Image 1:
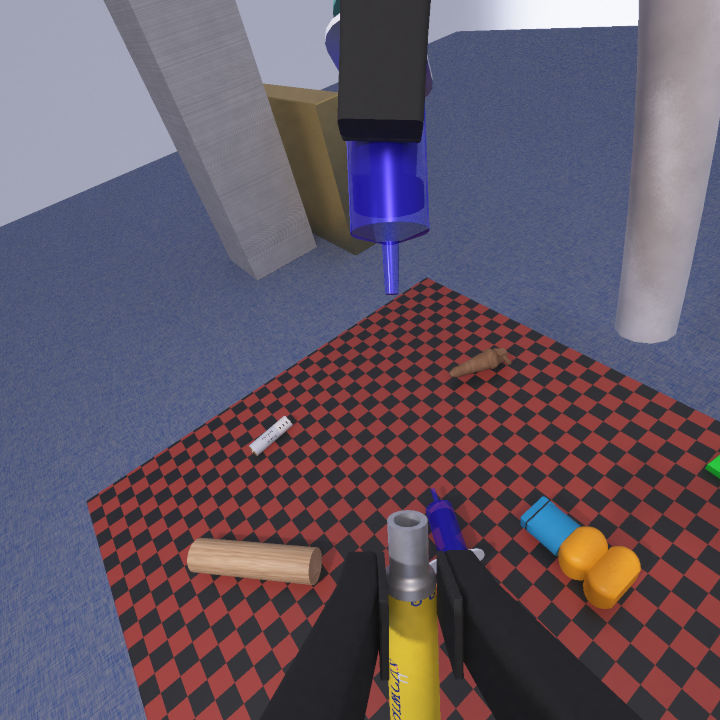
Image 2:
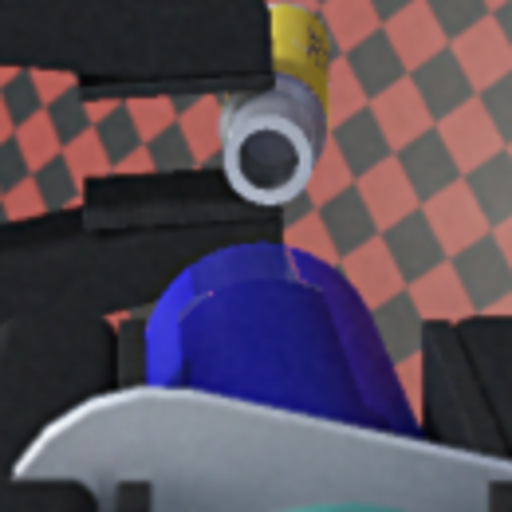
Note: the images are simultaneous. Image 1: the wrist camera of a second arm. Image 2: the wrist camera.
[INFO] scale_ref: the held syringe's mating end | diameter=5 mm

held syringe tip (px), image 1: [392, 294]
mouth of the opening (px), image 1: [407, 519]
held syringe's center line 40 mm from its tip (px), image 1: [386, 154]
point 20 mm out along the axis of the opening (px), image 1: [404, 458]
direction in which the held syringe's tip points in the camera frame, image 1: [0.04, 1.00, 0.04]
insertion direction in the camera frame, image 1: [0.05, 0.99, 0.16]
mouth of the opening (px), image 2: [268, 159]
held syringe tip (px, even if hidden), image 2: [248, 303]
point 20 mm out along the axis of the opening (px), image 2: [262, 195]
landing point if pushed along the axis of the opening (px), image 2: [271, 147]
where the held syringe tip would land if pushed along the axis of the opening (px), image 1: [401, 519]

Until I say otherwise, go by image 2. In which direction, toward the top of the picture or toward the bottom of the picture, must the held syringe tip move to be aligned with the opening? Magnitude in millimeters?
down, 1.7 mm

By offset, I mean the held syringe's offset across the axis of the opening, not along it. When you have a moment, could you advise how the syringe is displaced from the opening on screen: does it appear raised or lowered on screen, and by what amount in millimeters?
Raised, 1.7 mm

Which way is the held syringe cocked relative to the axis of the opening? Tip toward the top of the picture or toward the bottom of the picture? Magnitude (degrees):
0°
